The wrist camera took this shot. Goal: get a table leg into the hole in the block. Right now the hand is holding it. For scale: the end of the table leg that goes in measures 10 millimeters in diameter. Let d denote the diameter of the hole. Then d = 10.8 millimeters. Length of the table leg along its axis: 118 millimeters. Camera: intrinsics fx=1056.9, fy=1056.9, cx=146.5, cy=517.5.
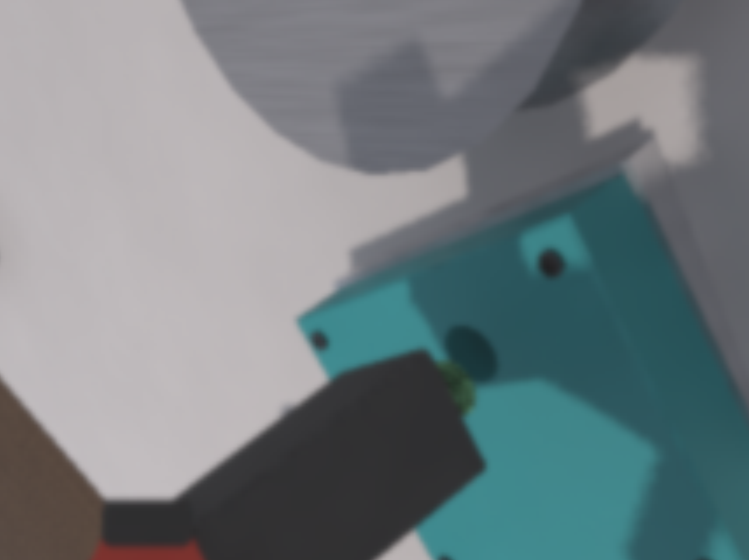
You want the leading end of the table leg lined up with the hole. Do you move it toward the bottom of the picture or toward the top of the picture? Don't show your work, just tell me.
Up

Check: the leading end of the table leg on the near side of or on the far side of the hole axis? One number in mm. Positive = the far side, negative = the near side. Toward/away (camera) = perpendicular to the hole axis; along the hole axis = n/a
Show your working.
Tip at [451, 386], hole at [470, 354]
Gap along the axis ≈ 9.1 mm
Pushed straight in, it lands at [489, 357]
Its miss has a component of 12.4 px to the near side
Scale that way ≈ 4.09 px/mm
Offset = 12.4 / 4.09 = 3.0 mm
Answer: -3.0

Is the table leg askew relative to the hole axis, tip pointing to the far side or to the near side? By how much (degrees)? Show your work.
Tip at [451, 386]
30 mm back along its center line: [325, 486]
If it were straight, that would be at [316, 491]
The difference has a component of 9.8 px to the near side
At about 3.25 px/mm, that's 9.8 / 3.25 = 3.0 mm
Its tail end leans asin(3.0 / 30) = 6° that way, so its tip points to the far side
Answer: 6 deg to the far side

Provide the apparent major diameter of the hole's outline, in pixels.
66

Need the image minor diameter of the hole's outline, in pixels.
43

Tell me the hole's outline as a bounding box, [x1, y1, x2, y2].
[444, 324, 498, 382]

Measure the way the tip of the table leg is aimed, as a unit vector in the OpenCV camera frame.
[0.73, -0.53, 0.43]

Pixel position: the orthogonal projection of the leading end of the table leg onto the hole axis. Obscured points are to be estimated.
[433, 382]

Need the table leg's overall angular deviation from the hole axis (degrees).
6
